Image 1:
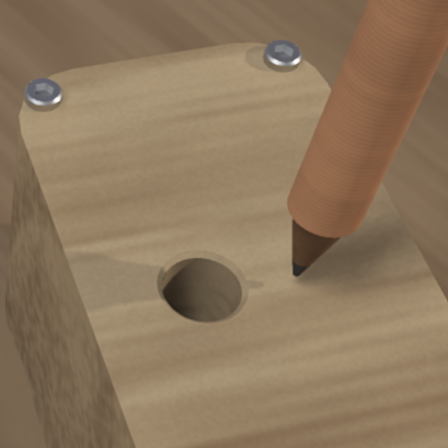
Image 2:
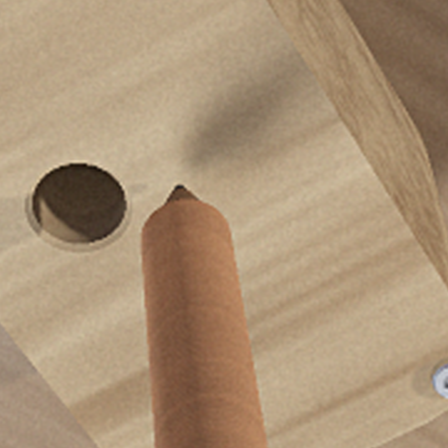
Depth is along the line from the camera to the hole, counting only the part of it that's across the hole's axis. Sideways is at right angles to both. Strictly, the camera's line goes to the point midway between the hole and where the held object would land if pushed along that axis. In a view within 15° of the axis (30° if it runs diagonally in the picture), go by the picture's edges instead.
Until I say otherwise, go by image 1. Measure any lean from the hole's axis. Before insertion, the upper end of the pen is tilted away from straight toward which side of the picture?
Right
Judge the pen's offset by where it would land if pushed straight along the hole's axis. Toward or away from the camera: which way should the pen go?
Toward the camera
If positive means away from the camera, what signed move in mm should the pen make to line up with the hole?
-5 mm
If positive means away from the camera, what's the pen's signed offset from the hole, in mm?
+5 mm
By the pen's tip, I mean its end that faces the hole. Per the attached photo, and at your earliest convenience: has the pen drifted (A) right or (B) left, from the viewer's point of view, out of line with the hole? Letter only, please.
A
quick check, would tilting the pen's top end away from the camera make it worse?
yes
